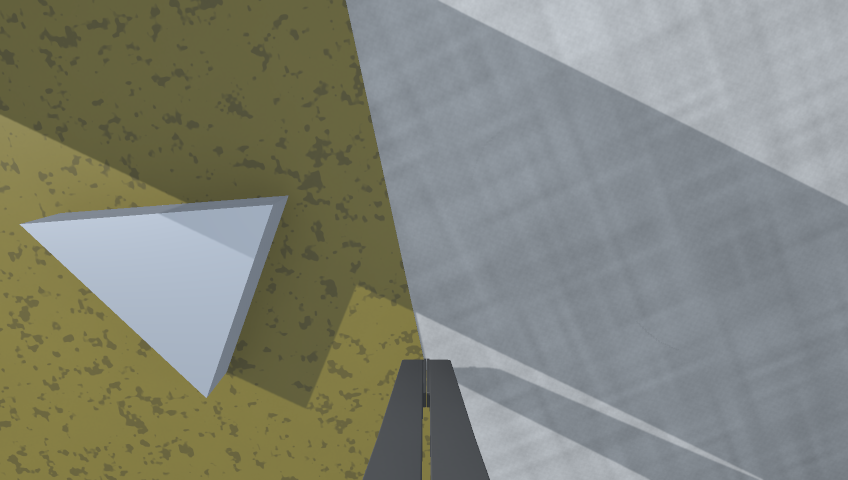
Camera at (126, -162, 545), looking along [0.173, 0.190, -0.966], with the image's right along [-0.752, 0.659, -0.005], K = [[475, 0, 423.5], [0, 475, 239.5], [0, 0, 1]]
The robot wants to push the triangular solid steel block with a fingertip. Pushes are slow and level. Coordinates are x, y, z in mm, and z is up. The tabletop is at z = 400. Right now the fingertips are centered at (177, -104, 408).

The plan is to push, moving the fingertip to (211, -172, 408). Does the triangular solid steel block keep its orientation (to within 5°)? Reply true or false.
true
